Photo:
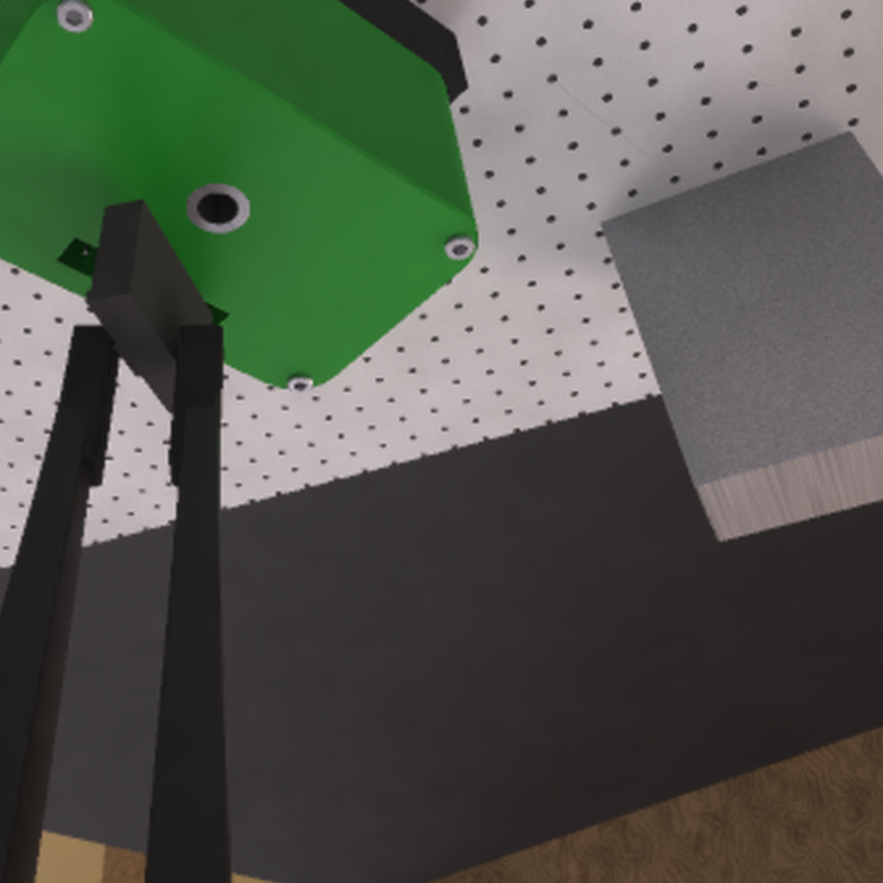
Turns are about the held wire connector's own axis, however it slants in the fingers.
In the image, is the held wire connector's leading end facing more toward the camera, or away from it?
Away
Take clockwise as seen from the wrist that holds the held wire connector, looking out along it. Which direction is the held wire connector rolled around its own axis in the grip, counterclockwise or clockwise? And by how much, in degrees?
Counterclockwise, 18°
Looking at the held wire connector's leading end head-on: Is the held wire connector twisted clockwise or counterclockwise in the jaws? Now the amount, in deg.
Clockwise, 18°
